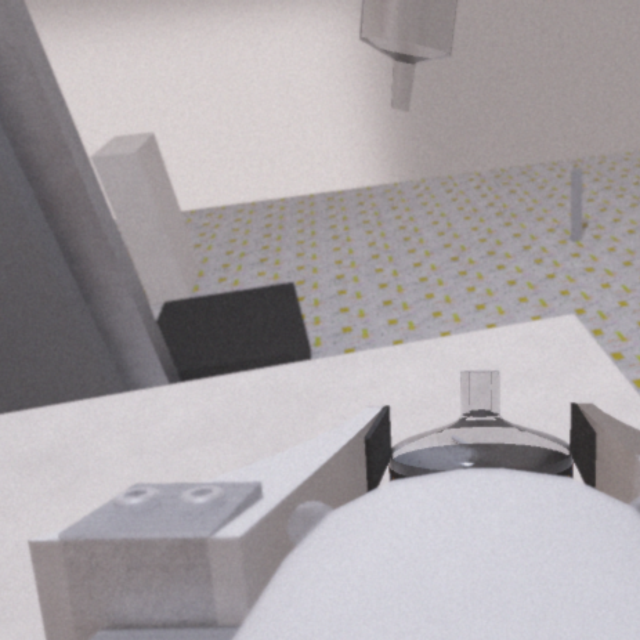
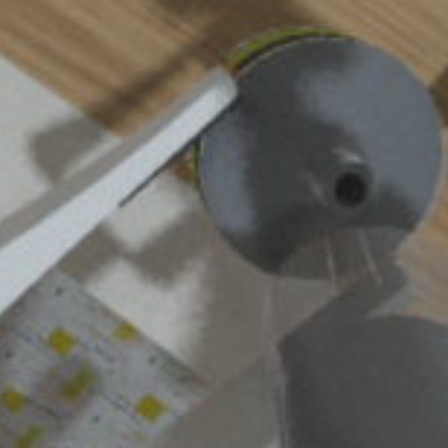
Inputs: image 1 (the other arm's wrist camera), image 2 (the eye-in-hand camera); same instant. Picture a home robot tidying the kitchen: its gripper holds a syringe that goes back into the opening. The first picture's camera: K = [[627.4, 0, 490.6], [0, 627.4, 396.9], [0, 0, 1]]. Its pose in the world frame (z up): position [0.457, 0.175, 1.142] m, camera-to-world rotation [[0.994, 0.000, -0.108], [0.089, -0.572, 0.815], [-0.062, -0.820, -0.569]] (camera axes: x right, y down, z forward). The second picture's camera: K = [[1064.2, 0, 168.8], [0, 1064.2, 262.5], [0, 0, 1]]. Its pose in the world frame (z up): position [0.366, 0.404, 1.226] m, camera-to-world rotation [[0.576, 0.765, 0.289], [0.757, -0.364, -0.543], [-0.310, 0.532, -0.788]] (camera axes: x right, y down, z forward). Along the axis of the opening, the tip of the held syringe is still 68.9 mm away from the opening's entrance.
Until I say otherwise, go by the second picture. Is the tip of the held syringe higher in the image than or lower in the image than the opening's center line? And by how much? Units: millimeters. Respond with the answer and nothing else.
Higher, 10 mm
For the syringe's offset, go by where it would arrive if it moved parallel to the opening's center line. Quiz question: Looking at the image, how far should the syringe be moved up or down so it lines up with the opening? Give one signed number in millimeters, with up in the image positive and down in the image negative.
-10 mm
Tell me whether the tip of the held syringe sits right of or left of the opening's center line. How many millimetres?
Left, 19 mm
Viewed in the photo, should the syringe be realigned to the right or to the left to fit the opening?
Right
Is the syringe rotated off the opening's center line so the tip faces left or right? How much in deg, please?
Right, 4 degrees
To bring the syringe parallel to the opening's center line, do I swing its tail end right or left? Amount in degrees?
Right, 4 degrees
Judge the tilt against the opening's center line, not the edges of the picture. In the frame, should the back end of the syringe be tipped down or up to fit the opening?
up
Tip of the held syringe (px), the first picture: [399, 110]
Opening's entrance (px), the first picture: [479, 371]
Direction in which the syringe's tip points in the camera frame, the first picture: [-0.16, 0.92, 0.36]
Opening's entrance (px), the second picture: [351, 189]
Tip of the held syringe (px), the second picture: [345, 243]
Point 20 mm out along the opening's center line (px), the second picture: [379, 216]
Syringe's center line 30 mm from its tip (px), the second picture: [386, 403]
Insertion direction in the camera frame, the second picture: [-0.08, -0.30, 0.95]
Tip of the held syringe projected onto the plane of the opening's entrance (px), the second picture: [256, 140]
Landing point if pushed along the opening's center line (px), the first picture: [407, 374]
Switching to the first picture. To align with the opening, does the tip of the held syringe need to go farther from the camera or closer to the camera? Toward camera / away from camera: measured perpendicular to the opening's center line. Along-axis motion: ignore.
Farther
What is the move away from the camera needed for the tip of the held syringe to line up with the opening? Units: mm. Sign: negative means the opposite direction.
+6
